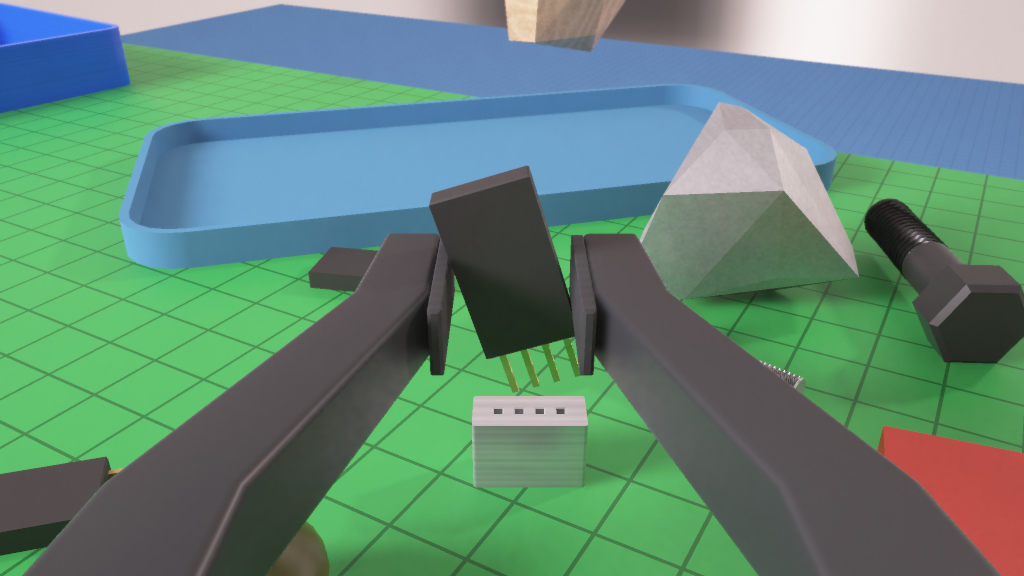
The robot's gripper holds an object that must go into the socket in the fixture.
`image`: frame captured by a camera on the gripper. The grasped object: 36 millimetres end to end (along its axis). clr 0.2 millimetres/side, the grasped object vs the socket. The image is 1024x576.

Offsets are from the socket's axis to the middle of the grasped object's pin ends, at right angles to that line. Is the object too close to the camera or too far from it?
Too close

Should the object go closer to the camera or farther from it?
Farther

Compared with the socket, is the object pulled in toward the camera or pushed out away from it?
Pulled in

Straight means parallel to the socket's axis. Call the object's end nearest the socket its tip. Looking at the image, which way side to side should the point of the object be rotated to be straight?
Left

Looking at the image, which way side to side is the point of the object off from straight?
Right

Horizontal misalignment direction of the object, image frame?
right
